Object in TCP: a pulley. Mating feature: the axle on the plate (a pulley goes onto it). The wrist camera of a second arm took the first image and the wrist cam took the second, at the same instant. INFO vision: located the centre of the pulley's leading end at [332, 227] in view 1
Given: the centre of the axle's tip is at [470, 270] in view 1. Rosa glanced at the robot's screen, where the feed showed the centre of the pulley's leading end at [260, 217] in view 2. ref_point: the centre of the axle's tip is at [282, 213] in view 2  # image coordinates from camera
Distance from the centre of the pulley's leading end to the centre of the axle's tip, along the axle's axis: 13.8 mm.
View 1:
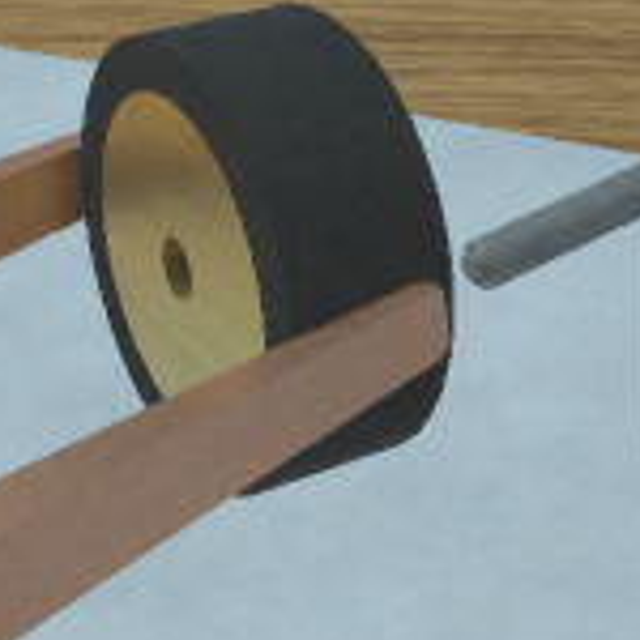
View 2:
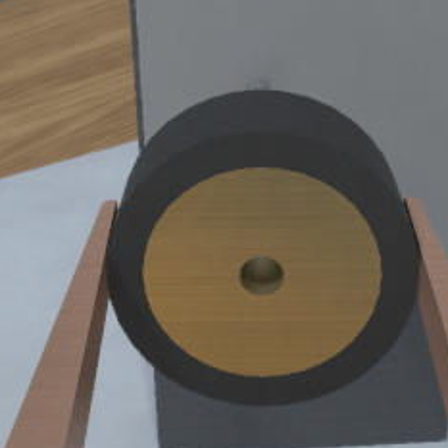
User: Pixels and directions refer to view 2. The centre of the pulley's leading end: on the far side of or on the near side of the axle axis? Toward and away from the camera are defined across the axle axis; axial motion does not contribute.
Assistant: Near side
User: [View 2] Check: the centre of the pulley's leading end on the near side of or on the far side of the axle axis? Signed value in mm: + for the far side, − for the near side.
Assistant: -9.6
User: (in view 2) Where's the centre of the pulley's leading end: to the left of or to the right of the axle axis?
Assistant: Left
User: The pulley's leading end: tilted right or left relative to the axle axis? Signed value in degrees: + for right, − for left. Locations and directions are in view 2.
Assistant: +4
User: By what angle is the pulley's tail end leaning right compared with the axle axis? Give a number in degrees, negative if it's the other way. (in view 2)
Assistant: -4
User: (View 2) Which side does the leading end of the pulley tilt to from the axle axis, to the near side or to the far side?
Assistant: Far side
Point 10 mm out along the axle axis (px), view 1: [398, 304]
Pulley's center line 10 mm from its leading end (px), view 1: [248, 249]
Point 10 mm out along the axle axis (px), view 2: [288, 245]
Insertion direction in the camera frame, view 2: [-0.06, -0.39, 0.92]
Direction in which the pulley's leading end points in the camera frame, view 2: [0.03, -0.29, 0.96]
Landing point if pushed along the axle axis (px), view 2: [254, 174]
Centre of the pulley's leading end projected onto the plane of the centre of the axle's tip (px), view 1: [436, 181]
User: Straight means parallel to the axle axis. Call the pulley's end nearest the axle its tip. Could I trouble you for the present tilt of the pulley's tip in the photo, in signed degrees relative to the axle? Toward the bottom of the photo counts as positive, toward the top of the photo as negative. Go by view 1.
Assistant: +8°
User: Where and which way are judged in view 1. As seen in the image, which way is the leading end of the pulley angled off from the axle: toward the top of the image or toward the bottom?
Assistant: bottom
